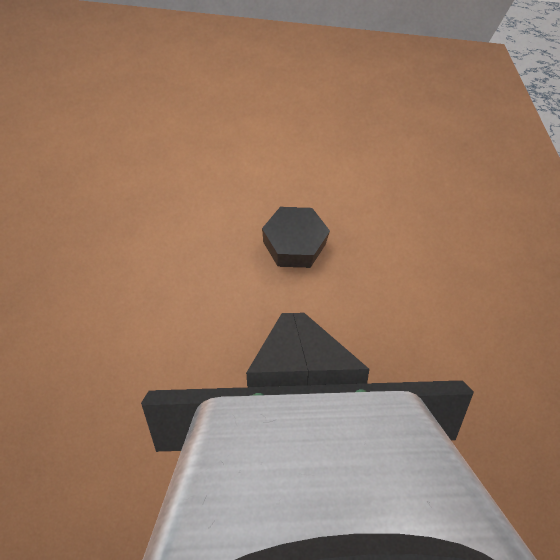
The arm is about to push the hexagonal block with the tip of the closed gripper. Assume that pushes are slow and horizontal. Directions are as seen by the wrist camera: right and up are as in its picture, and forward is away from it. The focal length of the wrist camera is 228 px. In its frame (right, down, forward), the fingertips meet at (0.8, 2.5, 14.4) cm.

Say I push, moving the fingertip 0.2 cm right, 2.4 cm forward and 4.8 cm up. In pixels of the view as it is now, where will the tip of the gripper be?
(294, 248)

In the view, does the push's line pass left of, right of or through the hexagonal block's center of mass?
Through it

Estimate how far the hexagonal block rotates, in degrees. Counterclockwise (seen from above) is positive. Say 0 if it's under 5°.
0

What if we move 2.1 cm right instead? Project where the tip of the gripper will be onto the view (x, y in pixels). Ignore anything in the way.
(325, 319)

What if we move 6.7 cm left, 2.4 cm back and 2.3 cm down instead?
(167, 371)
